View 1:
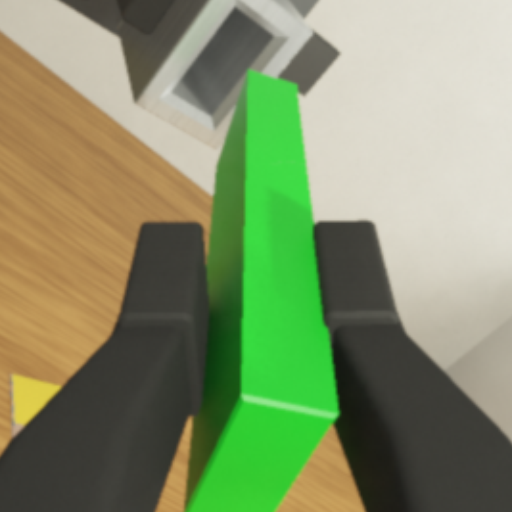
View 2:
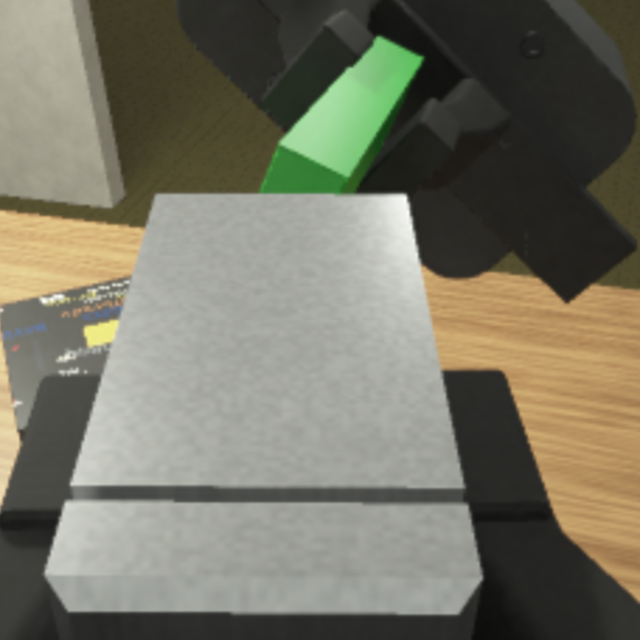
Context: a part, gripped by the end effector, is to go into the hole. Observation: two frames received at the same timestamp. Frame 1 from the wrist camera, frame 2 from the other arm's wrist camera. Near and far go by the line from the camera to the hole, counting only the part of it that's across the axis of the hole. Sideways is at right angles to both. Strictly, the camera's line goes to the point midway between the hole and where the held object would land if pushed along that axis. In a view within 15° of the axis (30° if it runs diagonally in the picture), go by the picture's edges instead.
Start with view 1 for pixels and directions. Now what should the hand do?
Swing the part's back end 12 degrees right and 9 degrees away from the camera, pivoting on its tip. Roll it 21 degrees clockwise, as seen from its back end. Then push it straight in.
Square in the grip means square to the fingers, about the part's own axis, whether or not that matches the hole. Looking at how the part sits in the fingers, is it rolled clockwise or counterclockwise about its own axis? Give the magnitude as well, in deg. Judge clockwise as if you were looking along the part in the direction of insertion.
19 degrees clockwise
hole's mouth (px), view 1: (224, 68)
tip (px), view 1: (254, 126)
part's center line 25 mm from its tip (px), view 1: (254, 198)
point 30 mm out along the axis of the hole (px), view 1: (257, 139)
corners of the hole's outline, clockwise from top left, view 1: (236, 9), (277, 39), (212, 121), (171, 96)
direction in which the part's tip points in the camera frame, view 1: [-0.01, -0.61, 0.79]
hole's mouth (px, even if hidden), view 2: (282, 348)
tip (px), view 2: (281, 236)
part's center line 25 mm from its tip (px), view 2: (322, 176)
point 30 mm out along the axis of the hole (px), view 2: (286, 220)
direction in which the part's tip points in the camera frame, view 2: [-0.24, 0.50, -0.83]
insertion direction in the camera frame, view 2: [-0.01, 0.61, -0.79]
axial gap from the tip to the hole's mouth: 25.0 mm
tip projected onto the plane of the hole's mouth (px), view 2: (276, 345)
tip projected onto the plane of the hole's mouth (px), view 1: (226, 68)
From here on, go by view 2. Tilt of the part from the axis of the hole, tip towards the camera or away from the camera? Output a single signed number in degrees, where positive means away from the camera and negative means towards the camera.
-6
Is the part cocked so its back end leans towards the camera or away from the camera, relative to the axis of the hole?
away
